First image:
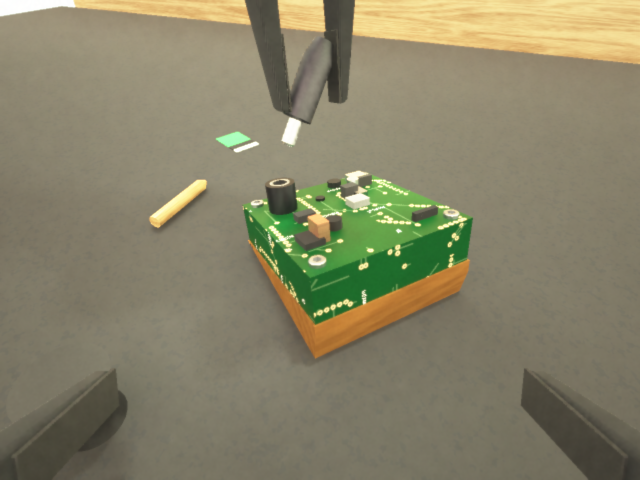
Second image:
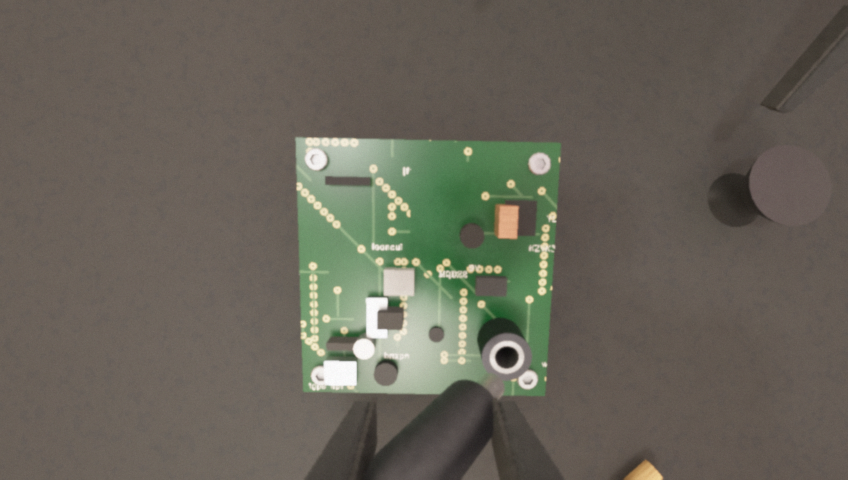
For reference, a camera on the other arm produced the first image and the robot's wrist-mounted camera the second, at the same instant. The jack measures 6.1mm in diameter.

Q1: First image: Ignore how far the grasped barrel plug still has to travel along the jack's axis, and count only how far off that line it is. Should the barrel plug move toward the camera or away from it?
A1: toward

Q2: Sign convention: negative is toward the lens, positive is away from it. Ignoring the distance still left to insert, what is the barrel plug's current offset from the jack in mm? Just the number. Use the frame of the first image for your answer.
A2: 1

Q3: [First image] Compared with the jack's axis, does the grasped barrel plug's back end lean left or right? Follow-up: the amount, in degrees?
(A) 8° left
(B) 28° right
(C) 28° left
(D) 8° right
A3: B

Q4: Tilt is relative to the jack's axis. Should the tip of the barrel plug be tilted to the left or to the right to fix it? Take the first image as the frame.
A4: The tip should be tilted to the right.

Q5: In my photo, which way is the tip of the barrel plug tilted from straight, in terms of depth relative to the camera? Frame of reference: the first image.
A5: Toward the camera

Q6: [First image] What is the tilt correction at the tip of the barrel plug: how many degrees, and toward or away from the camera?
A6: 14° away from the camera
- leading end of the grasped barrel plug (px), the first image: (287, 145)
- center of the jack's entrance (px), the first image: (279, 182)
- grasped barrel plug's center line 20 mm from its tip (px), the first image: (304, 95)
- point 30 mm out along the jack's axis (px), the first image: (268, 106)
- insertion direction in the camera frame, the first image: [0.08, 0.87, 0.48]
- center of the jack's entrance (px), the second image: (506, 357)
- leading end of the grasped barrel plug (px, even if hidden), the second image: (494, 383)
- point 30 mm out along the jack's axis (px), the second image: (535, 428)
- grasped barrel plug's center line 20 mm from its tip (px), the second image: (448, 434)
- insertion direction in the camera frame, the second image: [0.00, -0.15, 0.99]
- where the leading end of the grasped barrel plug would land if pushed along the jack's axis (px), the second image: (485, 355)
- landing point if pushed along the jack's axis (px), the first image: (291, 180)

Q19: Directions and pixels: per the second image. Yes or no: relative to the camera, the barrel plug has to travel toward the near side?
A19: No

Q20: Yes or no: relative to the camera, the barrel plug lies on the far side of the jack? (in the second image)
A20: No

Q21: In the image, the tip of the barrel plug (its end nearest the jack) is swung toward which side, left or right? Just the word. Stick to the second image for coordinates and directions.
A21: right

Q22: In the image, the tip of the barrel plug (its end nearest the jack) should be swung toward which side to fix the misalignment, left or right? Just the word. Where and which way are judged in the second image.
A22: left
